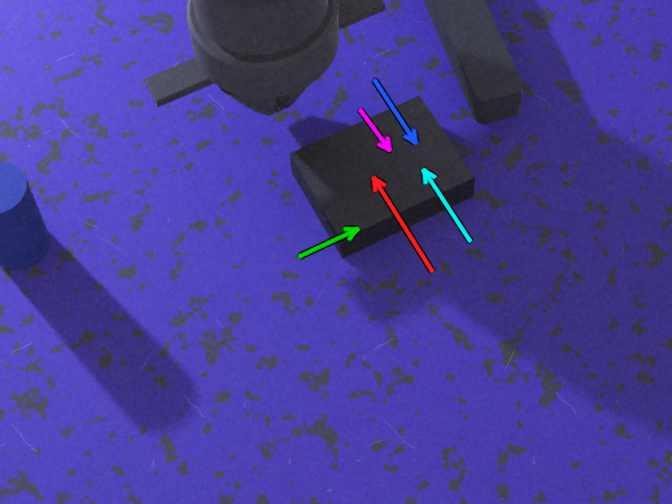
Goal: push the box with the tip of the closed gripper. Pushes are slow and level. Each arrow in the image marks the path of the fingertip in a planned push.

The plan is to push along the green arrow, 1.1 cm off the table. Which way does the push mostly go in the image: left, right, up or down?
right

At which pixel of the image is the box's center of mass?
[381, 175]

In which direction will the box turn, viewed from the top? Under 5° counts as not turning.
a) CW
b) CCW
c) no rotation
b
